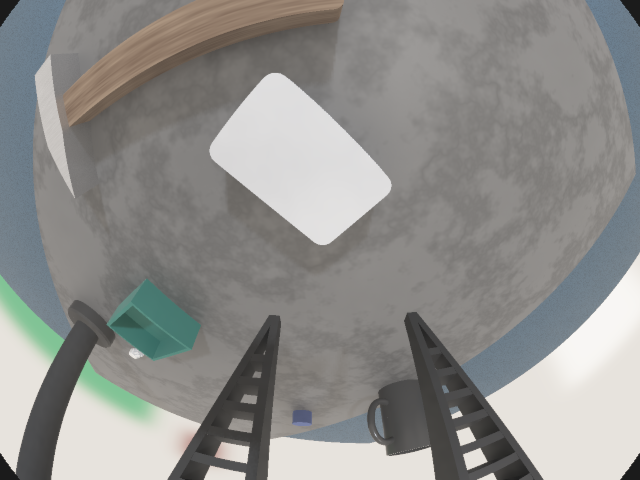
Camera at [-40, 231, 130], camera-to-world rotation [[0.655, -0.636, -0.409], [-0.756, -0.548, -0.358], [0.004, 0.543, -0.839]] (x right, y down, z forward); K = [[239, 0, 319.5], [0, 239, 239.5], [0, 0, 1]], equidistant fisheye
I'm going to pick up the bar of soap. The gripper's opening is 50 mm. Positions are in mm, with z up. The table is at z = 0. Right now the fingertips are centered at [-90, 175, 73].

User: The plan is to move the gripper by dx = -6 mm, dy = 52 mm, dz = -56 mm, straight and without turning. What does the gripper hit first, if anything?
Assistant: The bar of soap

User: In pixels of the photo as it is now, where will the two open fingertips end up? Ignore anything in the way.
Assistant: [212, 195] and [303, 192]
